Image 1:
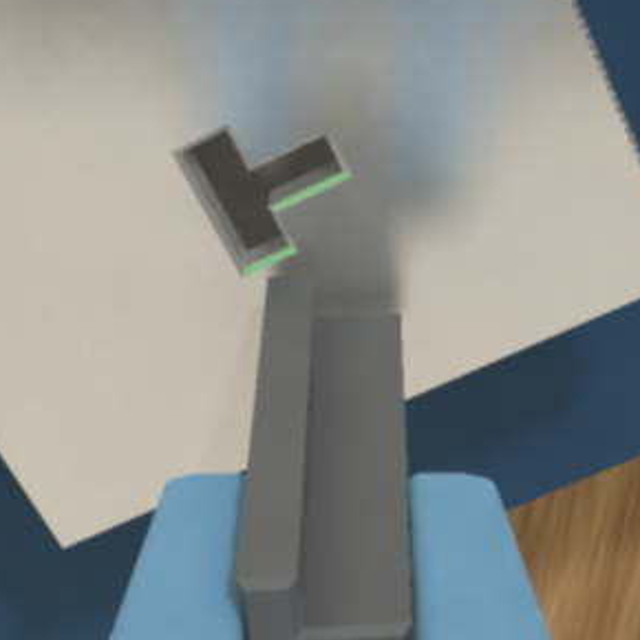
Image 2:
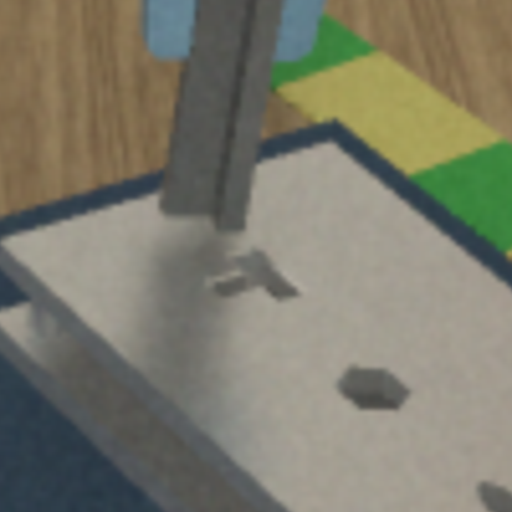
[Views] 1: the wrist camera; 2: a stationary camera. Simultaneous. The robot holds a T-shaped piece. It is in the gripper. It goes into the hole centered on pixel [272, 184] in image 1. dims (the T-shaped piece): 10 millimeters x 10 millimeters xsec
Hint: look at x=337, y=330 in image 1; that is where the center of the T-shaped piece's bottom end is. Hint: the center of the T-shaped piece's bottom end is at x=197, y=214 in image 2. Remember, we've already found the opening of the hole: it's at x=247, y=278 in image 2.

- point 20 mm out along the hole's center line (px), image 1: x=260, y=293
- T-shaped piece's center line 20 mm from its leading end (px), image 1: x=333, y=454
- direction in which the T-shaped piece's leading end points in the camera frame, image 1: [0.03, -0.55, 0.84]
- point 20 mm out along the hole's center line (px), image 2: x=269, y=153
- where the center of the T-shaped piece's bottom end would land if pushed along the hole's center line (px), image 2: x=194, y=229
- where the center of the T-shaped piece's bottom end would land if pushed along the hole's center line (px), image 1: x=337, y=316
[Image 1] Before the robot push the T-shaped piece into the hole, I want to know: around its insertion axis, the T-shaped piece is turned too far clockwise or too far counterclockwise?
Too far clockwise
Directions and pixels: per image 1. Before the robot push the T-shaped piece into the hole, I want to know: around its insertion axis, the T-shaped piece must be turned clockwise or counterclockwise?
Counterclockwise
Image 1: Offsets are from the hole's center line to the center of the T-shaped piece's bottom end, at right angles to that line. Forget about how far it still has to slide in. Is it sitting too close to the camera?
No
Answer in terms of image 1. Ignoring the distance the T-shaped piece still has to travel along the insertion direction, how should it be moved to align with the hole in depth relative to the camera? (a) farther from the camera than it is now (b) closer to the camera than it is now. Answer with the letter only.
b
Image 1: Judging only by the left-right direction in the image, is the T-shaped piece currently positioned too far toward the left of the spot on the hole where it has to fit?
No
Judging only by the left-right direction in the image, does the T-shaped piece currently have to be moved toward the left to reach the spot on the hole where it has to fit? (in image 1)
Yes
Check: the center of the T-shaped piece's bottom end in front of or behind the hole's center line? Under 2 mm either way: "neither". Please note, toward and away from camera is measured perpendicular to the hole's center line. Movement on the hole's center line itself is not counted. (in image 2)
behind
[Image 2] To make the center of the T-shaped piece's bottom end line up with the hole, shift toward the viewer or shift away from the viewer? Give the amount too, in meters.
0.0090 m toward
